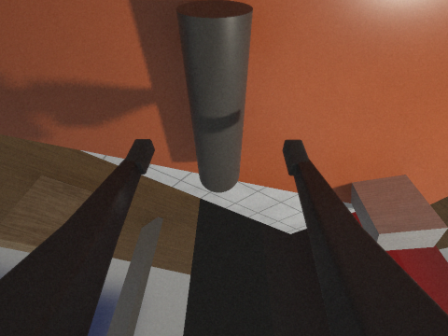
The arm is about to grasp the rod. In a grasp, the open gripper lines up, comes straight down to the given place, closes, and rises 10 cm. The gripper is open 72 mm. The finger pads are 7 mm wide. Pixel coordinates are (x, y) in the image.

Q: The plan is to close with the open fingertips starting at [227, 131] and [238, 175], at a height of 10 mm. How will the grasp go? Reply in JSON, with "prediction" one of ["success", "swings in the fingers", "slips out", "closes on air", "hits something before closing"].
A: {"prediction": "hits something before closing"}
